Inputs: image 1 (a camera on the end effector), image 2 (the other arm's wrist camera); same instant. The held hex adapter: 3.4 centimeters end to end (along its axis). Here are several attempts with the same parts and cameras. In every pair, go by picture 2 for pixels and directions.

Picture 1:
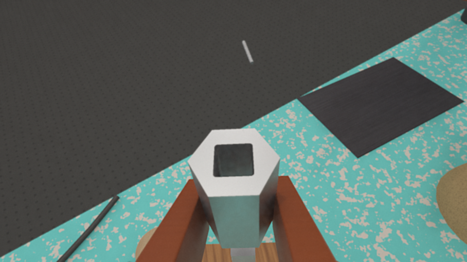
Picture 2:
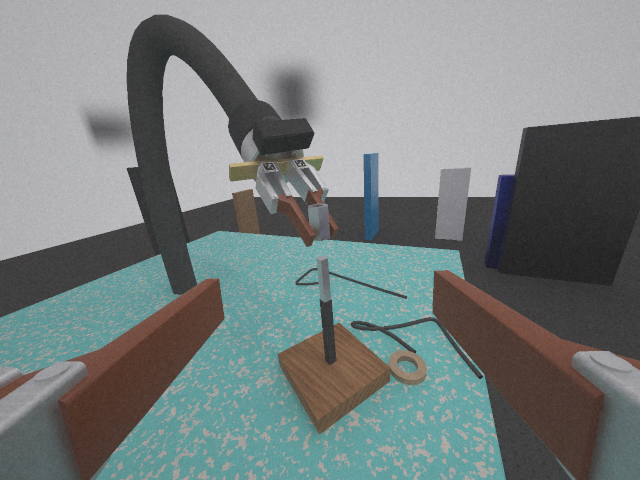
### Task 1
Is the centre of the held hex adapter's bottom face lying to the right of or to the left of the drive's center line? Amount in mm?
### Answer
0.0 mm
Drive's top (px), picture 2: (322, 258)
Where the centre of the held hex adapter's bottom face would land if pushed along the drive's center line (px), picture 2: (322, 258)
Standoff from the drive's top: 23.4 mm

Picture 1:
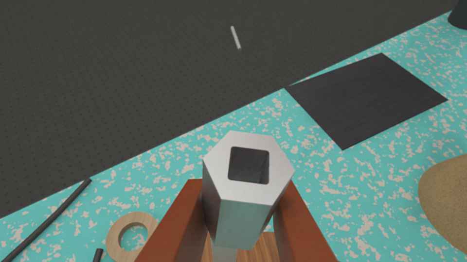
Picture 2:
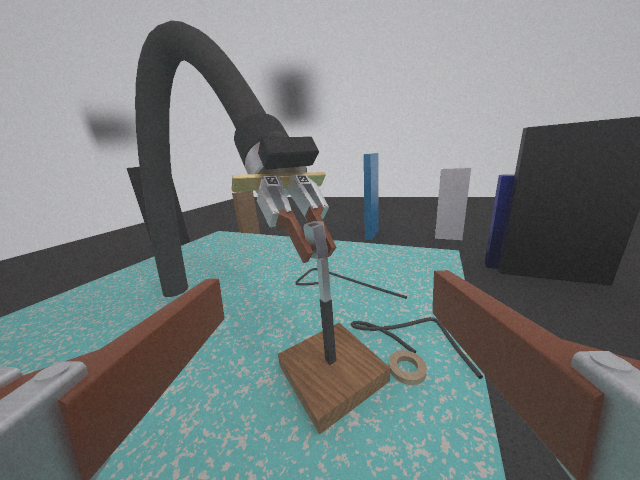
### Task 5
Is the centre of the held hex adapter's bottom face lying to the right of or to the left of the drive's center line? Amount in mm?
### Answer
3.2 mm left
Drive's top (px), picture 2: (322, 258)
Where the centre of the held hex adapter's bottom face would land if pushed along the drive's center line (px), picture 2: (319, 259)
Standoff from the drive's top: 5.3 mm

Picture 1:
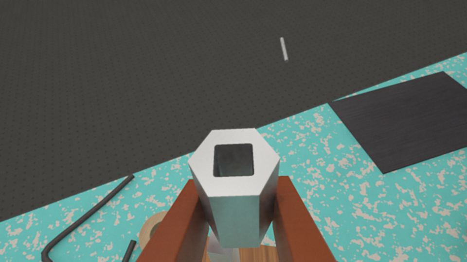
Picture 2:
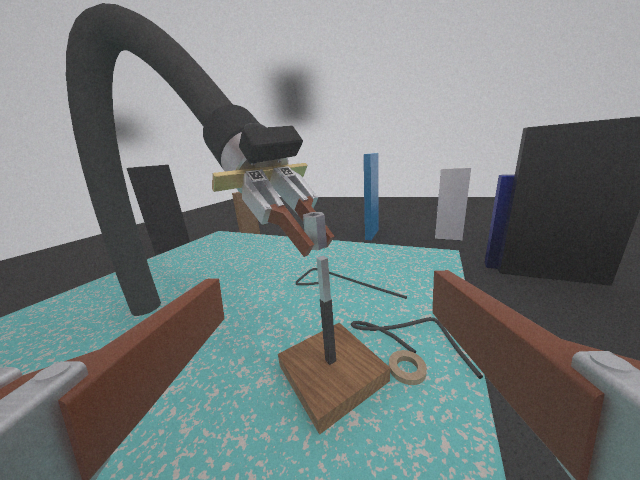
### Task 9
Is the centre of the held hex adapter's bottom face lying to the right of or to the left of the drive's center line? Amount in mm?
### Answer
4.9 mm left
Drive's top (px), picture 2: (322, 258)
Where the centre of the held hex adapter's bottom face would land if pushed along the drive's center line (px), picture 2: (317, 260)
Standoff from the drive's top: 16.2 mm

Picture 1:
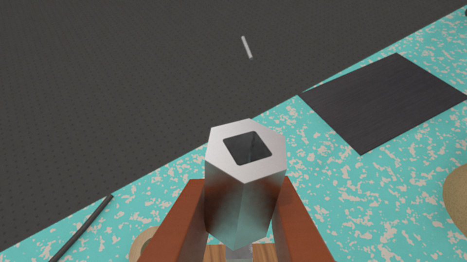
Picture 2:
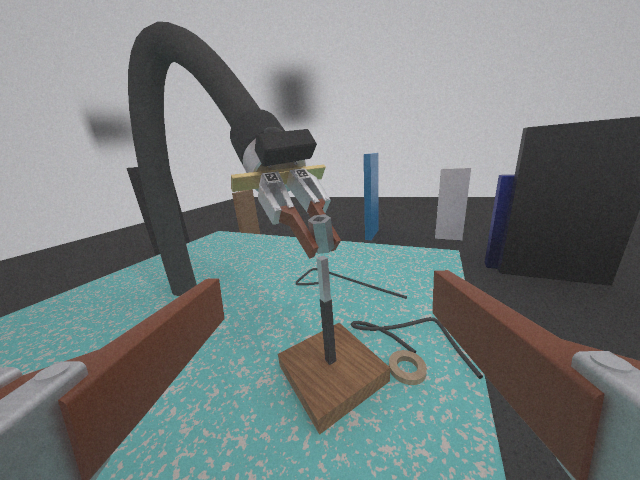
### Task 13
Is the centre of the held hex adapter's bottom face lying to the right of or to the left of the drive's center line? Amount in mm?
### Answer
2.5 mm right
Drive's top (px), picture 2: (322, 258)
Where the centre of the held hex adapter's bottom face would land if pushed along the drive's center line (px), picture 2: (324, 259)
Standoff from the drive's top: 12.6 mm

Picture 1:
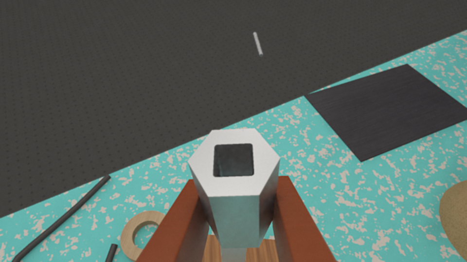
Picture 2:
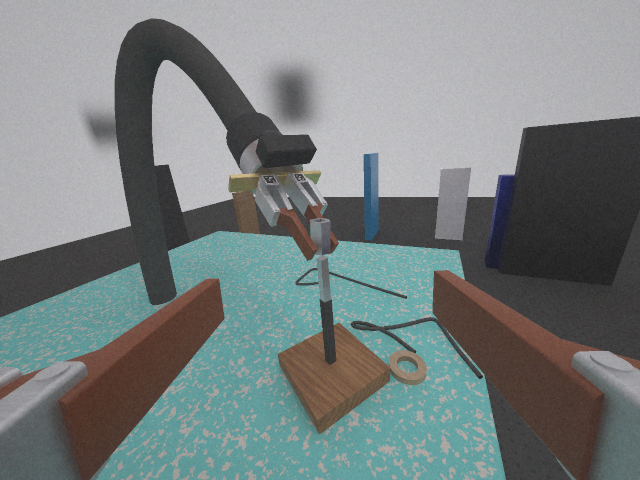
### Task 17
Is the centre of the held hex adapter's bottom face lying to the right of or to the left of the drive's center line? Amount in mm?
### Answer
1.0 mm left
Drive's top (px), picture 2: (322, 258)
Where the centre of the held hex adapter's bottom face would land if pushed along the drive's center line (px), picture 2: (321, 258)
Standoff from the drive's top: 8.2 mm
